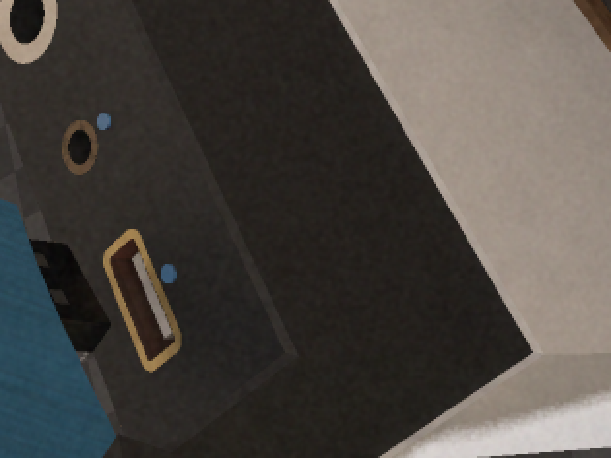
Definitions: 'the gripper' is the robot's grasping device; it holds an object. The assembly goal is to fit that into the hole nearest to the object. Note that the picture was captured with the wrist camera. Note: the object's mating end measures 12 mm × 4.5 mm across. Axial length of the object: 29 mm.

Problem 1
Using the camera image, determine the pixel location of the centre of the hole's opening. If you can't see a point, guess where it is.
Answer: (141, 298)

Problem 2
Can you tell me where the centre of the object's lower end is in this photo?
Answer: (80, 296)

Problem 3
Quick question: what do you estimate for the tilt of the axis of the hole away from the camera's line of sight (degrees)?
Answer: 46

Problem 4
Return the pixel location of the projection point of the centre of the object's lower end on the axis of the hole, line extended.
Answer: (108, 298)

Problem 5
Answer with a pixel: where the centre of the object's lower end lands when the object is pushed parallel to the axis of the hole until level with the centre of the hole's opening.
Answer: (112, 297)

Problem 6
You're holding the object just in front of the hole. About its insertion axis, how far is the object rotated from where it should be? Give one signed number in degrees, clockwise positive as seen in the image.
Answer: -14°

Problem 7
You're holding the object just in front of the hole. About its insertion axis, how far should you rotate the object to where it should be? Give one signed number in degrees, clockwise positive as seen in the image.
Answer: +14°

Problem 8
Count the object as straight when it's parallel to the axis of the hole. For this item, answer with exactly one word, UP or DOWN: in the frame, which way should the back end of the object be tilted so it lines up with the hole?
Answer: DOWN

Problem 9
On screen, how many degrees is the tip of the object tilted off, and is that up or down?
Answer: 3°, down

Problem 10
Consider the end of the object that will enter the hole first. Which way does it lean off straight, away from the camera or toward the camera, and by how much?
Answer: Toward the camera, 2°

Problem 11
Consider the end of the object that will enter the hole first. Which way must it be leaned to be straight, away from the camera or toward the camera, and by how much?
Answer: Away from the camera, 2°

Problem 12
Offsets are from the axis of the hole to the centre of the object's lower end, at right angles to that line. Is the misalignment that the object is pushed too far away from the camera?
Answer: Yes

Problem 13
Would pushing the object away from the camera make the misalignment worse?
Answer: Yes
